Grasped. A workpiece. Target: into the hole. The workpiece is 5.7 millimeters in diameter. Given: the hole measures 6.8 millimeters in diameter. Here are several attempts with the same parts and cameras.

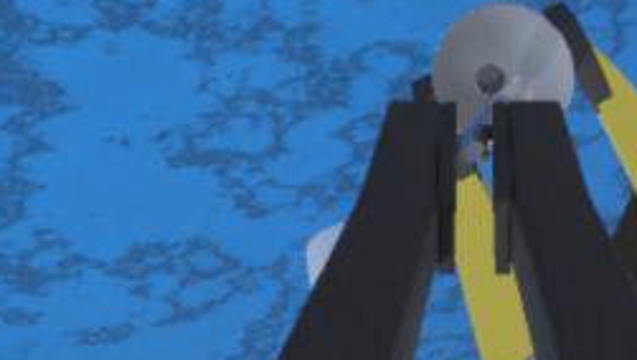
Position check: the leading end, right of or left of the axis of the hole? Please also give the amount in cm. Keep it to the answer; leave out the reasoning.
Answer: Right, 0.67 cm
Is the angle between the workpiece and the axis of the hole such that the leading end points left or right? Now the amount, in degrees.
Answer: Right, 10.3°
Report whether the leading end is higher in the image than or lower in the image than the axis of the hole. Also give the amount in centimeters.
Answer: Lower, 0.16 cm
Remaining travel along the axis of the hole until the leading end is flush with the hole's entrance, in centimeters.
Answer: Hard to tell from nearly end-on: about 0.00 to 2.00 cm. A look from the side would help.

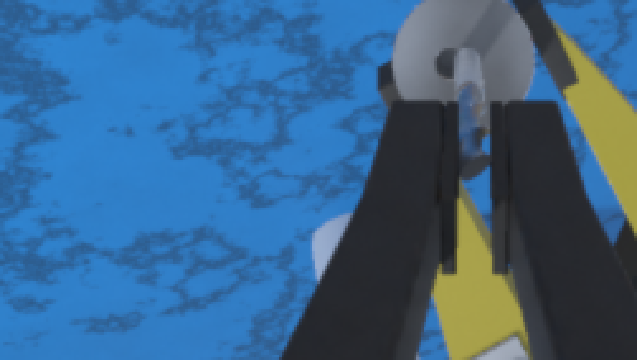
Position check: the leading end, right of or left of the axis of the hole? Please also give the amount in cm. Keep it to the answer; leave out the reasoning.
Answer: Right, 0.38 cm
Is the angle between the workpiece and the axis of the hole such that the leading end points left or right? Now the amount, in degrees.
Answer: Left, 1.4°
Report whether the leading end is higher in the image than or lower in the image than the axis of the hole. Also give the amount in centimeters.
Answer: Higher, 0.08 cm
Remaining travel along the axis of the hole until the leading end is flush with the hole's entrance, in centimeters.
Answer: Hard to tell from nearly end-on: about 0.00 to 1.70 cm. A look from the side would help.

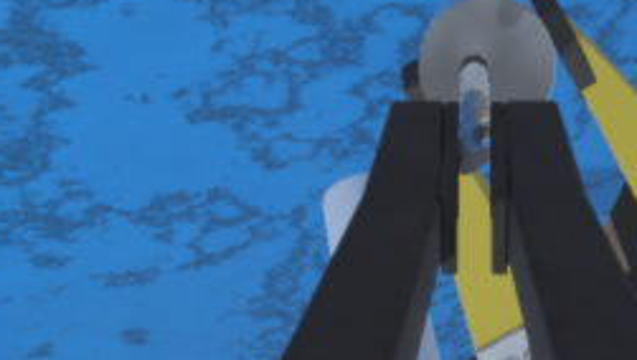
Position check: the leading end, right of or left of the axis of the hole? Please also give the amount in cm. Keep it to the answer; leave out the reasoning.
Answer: 0.00 cm
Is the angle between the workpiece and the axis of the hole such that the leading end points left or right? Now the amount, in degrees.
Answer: 0.0°
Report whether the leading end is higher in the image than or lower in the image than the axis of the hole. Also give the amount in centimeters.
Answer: 0.00 cm
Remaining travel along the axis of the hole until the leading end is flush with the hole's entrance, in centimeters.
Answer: Hard to tell from nearly end-on: about 0.20 to 2.50 cm. A look from the side would help.

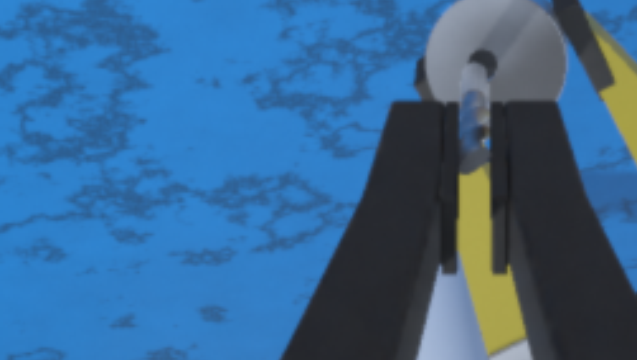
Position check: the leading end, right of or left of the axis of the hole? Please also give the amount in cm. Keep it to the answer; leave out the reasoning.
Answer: Left, 0.17 cm
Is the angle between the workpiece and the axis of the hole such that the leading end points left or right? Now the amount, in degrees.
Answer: Left, 5.8°
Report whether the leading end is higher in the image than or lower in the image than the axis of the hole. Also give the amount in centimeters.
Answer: Lower, 0.21 cm
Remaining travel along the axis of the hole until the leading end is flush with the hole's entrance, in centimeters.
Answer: Hard to tell from nearly end-on: about 0.00 to 1.80 cm. A look from the side would help.

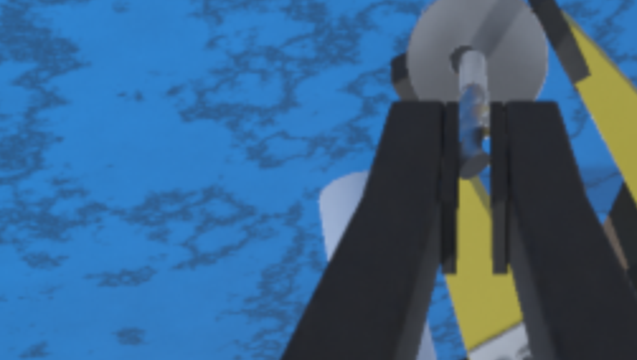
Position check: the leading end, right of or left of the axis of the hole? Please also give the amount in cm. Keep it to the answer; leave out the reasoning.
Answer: Right, 0.18 cm
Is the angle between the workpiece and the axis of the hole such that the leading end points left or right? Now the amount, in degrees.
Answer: Left, 0.4°
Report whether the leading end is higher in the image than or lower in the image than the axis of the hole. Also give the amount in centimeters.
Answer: 0.00 cm
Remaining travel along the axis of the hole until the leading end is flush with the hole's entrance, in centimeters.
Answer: Hard to tell from nearly end-on: about 0.00 to 1.90 cm. A look from the side would help.

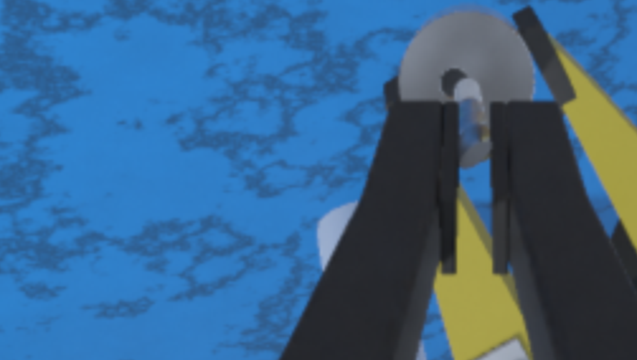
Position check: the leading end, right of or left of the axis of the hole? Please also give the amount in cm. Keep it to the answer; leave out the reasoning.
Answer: Right, 0.32 cm
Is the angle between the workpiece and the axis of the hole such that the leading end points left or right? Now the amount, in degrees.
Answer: Left, 1.5°
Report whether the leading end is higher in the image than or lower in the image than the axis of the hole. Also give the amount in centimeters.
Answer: 0.00 cm
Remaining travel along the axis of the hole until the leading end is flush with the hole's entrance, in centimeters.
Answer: Hard to tell from nearly end-on: about 0.50 to 2.90 cm. A look from the side would help.

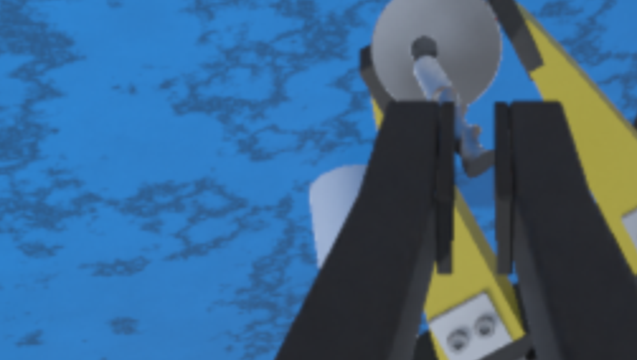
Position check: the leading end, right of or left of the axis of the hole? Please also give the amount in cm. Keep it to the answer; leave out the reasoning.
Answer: Right, 0.14 cm
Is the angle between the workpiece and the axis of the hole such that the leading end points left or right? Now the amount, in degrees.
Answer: Left, 9.6°
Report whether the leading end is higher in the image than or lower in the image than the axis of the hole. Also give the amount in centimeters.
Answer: Lower, 0.10 cm
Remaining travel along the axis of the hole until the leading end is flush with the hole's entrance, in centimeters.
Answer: Hard to tell from nearly end-on: about 1.40 to 3.80 cm. A look from the side would help.
